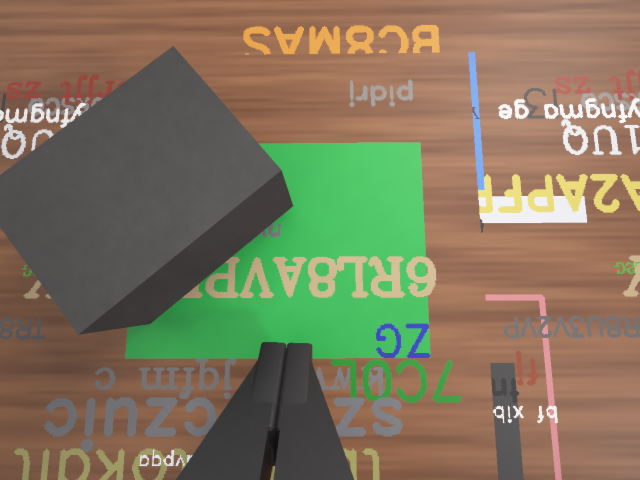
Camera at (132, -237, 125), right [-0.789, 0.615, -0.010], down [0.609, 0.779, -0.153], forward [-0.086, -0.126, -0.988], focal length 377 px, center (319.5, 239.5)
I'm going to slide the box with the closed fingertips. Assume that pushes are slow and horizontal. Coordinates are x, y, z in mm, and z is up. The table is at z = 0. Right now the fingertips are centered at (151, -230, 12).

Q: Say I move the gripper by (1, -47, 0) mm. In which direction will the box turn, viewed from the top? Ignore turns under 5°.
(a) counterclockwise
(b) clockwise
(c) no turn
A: c

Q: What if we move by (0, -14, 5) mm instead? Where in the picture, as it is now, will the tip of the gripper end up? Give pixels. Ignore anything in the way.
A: (255, 321)

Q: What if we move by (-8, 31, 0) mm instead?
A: (375, 433)

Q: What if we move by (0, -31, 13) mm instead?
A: (213, 274)

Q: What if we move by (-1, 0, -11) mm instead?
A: (294, 352)

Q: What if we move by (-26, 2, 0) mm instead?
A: (363, 310)
